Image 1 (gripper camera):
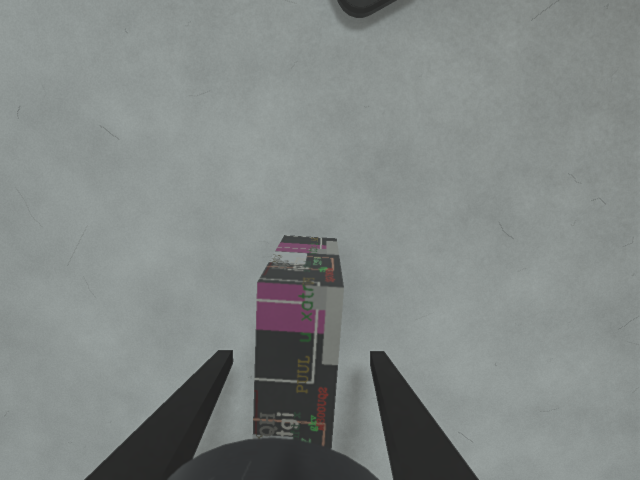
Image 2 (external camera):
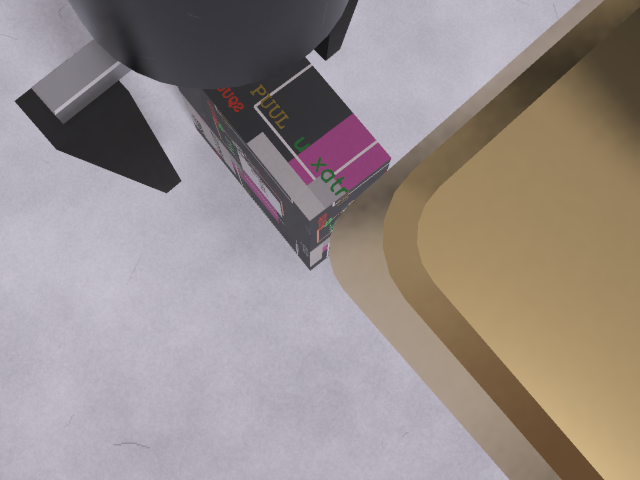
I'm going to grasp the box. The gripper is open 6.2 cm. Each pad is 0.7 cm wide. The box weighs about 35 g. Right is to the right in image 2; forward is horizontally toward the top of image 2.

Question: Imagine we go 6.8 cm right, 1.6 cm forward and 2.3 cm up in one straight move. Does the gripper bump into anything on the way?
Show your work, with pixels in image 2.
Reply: Path of the gripper's tip: (248, 113) to (470, 34)
Height above the table: 3.1 cm to 5.4 cm
After 2.1 cm, a finger hits the box at (229, 120).
Answer: Yes.
